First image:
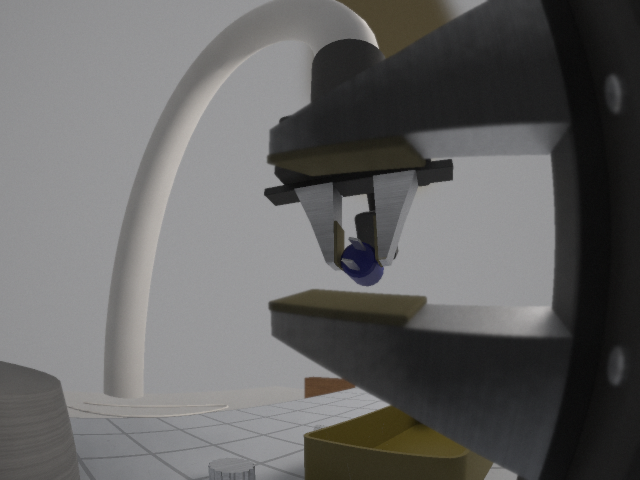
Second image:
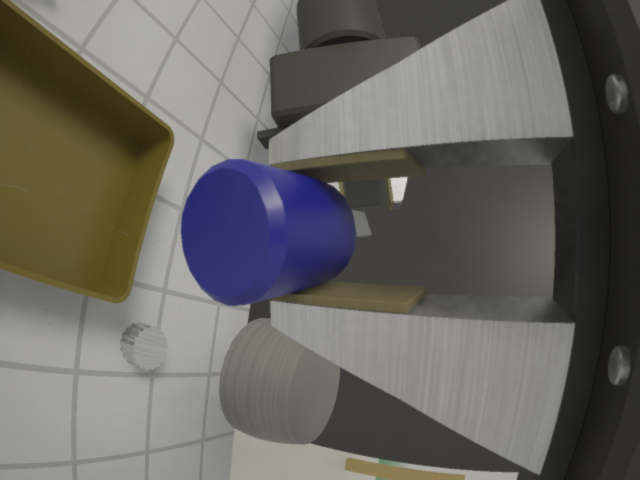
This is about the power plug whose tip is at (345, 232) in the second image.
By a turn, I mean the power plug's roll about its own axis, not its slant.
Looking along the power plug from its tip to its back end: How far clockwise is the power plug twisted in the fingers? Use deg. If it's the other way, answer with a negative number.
18
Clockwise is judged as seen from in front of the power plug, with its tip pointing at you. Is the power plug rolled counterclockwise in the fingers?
no
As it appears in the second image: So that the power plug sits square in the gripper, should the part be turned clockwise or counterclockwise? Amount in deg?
18 deg clockwise
